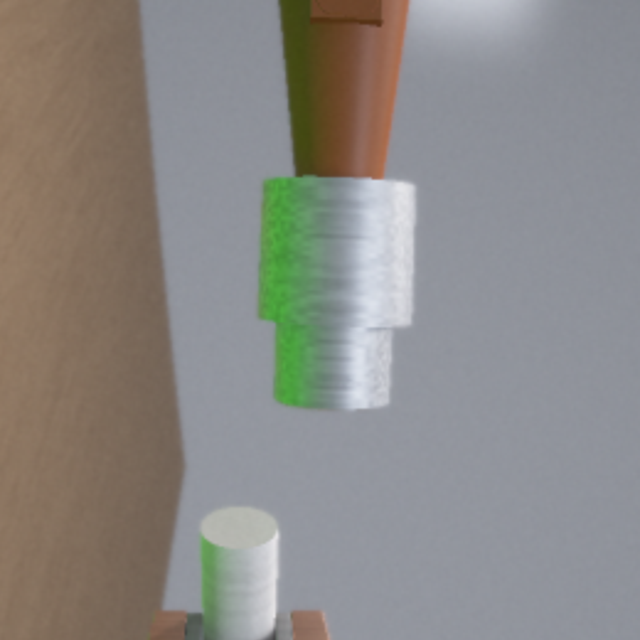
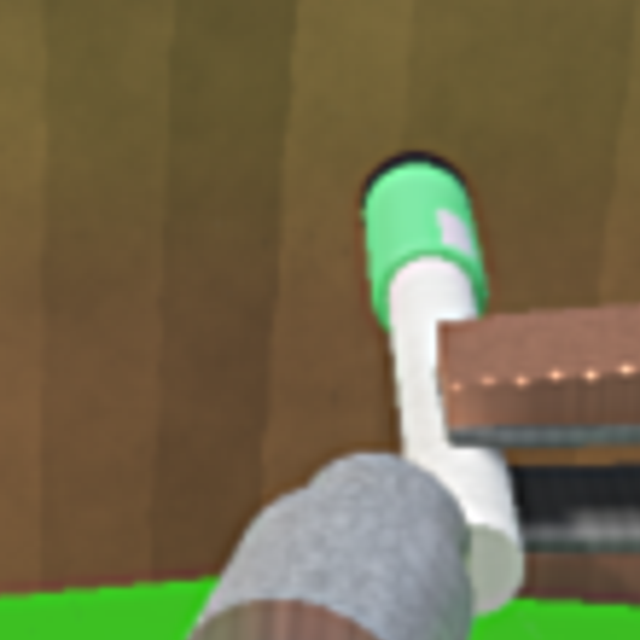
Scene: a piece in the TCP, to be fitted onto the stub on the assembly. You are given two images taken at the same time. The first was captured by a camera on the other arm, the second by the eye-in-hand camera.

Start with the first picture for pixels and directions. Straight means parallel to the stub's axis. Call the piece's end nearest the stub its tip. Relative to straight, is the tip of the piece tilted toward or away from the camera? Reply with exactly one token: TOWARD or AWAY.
TOWARD
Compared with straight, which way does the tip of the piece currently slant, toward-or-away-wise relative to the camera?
Toward the camera
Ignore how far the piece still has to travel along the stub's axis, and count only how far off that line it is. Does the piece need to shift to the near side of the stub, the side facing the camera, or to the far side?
near
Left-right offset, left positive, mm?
-10.3 mm
